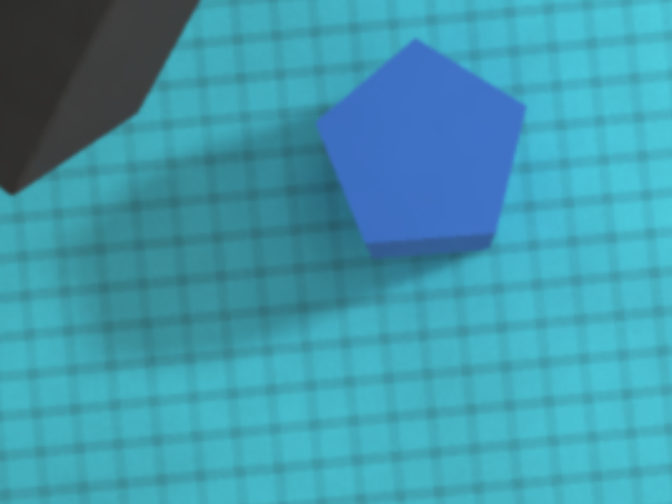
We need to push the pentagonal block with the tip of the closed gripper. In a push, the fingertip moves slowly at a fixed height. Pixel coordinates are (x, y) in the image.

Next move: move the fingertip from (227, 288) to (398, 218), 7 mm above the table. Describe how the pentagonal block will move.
It slides, and turns counterclockwise by about 20° (seen from above).
